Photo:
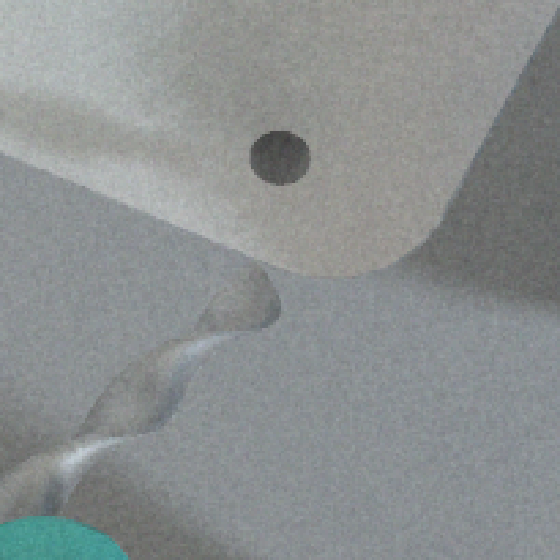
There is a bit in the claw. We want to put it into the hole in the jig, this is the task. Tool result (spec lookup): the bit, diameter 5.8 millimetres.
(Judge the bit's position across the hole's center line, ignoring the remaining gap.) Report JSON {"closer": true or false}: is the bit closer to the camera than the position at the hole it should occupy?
{"closer": false}

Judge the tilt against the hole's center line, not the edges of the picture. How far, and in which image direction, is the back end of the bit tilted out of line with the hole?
32.2° to the left

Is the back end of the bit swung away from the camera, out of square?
Yes
